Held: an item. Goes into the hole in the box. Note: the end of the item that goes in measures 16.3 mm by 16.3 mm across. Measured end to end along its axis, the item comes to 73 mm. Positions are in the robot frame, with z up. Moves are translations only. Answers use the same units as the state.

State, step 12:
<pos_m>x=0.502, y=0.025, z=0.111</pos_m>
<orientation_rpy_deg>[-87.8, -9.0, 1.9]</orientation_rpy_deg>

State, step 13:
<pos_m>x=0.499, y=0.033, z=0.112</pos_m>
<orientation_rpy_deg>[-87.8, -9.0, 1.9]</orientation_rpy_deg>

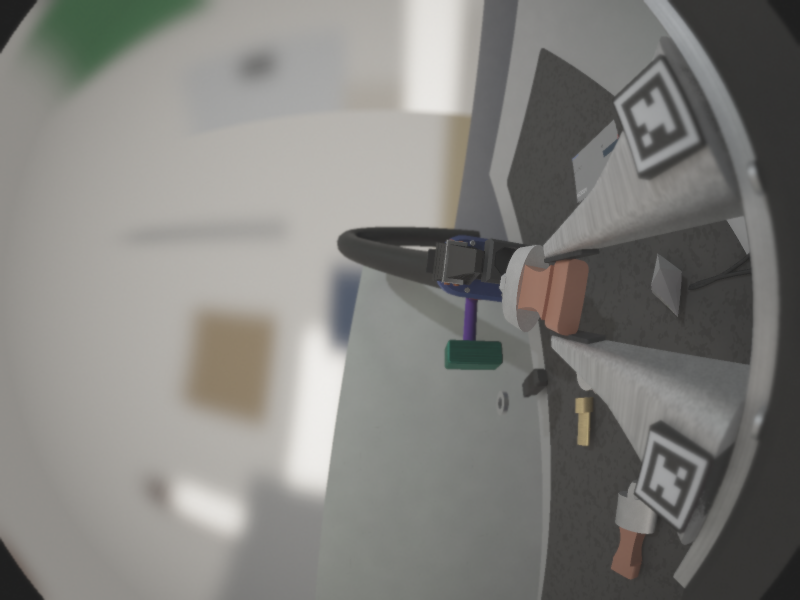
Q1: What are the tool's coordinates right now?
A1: x=0.499, y=0.033, z=0.112
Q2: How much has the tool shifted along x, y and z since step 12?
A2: x=-0.003, y=0.008, z=0.001
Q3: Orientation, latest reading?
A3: [-87.8, -9.0, 1.9]
